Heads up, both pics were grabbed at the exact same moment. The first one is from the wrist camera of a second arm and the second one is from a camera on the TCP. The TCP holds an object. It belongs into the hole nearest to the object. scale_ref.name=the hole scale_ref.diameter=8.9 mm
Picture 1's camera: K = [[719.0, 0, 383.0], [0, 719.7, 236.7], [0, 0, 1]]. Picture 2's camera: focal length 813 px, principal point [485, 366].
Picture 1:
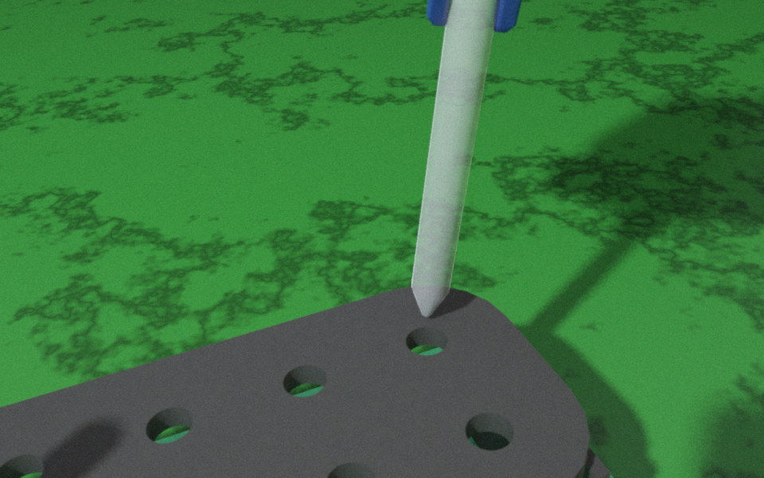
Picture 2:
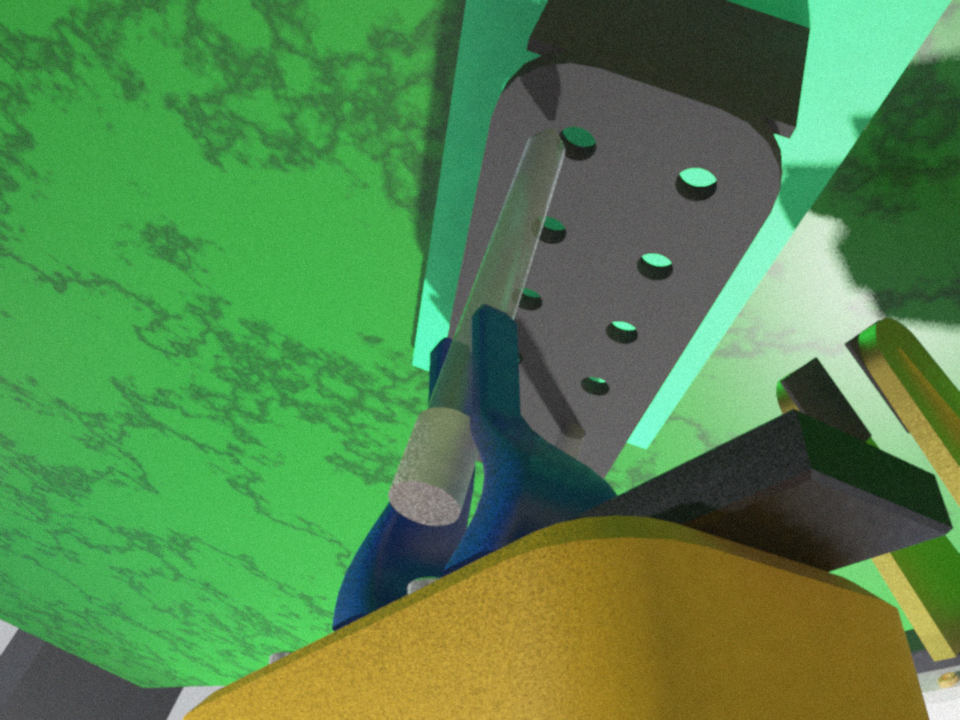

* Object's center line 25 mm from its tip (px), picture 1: [440, 217]
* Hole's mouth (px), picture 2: [576, 144]
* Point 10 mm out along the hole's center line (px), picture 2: [564, 173]
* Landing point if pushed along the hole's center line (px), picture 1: [426, 321]
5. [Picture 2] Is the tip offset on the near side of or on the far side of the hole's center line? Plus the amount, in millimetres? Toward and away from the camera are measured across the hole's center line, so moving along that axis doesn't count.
2.2 mm to the near side
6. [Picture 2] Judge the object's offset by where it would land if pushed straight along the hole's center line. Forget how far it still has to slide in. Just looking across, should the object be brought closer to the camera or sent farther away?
farther away
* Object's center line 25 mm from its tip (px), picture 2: [528, 198]
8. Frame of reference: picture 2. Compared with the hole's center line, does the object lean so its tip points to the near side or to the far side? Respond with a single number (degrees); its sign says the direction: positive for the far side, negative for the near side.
8
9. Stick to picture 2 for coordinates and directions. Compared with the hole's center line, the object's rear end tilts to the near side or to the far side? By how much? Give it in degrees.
8° to the near side
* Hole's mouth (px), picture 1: [426, 340]
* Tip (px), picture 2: [551, 131]
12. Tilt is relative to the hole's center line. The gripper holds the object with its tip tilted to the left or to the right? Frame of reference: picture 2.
The tip is tilted to the left.
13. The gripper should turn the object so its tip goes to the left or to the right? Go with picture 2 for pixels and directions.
So the tip goes to the right.
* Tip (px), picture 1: [426, 313]
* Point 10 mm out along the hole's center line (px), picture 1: [425, 304]
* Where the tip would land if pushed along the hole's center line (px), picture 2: [554, 125]
